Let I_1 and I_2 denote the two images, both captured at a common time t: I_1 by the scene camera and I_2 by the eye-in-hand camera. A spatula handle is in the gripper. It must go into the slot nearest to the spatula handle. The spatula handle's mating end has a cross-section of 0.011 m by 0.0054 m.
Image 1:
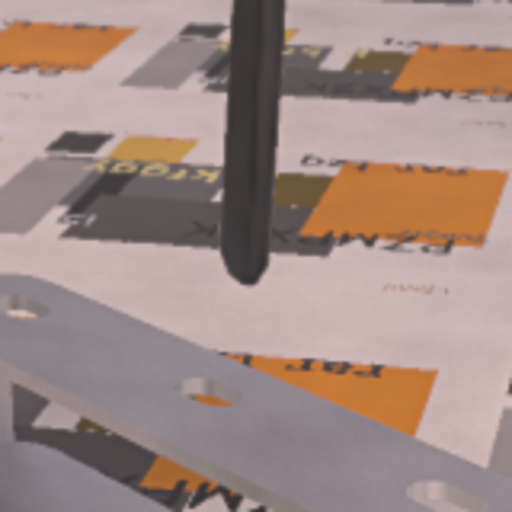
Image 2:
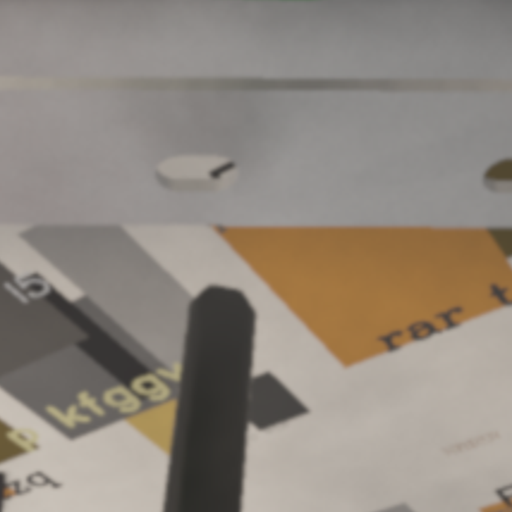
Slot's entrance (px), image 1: (210, 392)
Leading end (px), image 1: (242, 277)
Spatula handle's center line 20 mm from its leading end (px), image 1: (249, 167)
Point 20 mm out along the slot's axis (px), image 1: (209, 277)
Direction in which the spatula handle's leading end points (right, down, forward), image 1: [-0.07, 0.89, 0.45]
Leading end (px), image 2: (224, 293)
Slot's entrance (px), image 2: (197, 174)
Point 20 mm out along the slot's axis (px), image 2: (201, 264)
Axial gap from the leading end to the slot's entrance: 16 mm
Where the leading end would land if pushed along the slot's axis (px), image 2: (219, 221)
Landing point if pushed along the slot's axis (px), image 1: (243, 367)
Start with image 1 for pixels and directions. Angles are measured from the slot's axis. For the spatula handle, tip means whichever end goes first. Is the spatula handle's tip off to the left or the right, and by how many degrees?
The left, 3.2°
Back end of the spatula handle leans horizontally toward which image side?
Right
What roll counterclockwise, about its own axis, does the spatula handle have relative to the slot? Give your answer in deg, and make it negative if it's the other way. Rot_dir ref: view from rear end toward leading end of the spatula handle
-8.2
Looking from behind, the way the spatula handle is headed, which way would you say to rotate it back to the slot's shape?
Counterclockwise.
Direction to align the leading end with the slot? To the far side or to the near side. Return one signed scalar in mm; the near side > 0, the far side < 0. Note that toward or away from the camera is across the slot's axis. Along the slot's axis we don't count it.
11
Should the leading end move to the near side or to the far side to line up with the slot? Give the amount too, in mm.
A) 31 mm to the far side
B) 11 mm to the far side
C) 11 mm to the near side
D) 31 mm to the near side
C
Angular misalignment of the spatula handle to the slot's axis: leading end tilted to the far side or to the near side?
Far side
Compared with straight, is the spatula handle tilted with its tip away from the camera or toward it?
It's tilted with its tip away from the camera.
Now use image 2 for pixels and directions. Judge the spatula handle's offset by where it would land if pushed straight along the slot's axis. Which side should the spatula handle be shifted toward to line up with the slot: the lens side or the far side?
the lens side
